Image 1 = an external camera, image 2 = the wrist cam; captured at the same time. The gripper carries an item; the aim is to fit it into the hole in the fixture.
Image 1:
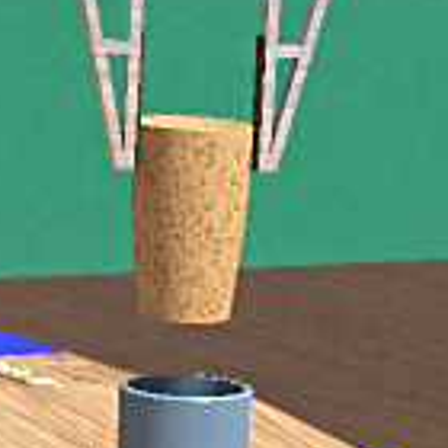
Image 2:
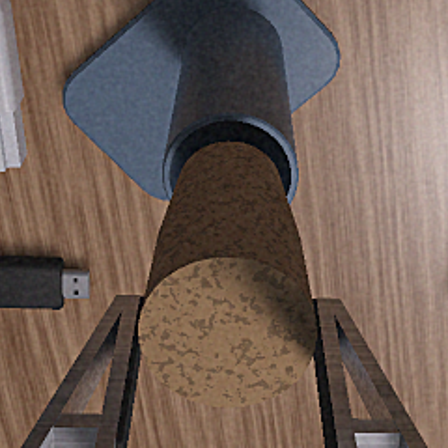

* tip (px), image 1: [183, 314]
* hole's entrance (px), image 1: [185, 386]
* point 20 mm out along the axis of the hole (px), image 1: [190, 272]
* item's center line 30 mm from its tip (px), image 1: [192, 145]
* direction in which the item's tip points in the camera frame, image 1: [-0.05, 0.99, 0.13]
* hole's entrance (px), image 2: [230, 176]
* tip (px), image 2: [229, 188]
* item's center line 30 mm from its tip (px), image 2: [227, 313]
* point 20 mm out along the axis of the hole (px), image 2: [228, 242]
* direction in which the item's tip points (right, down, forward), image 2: [0.01, -0.30, 0.95]
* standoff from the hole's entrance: 11.9 mm
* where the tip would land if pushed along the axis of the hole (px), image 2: [230, 153]
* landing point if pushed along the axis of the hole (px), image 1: [180, 381]
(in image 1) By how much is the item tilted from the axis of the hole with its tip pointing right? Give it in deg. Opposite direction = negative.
-1
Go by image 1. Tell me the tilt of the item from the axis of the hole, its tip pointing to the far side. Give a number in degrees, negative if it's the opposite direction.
1
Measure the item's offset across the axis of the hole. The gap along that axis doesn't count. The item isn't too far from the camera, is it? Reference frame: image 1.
Yes, it is.
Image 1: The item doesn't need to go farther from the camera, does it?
No, it doesn't.
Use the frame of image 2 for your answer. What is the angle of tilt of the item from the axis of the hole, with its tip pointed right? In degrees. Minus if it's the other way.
0
